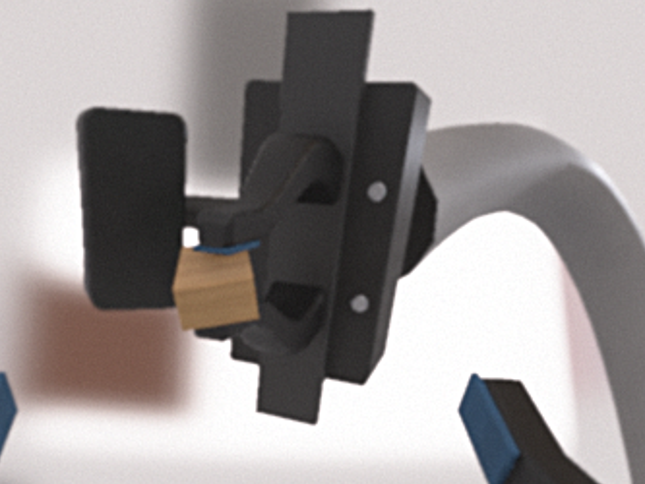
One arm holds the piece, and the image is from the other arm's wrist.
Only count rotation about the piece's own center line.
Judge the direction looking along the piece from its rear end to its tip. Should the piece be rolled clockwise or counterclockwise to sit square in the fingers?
counterclockwise

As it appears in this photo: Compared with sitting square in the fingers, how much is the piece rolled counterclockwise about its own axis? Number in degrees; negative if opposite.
13

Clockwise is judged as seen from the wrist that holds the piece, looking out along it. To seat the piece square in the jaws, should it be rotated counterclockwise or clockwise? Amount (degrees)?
counterclockwise, 13°
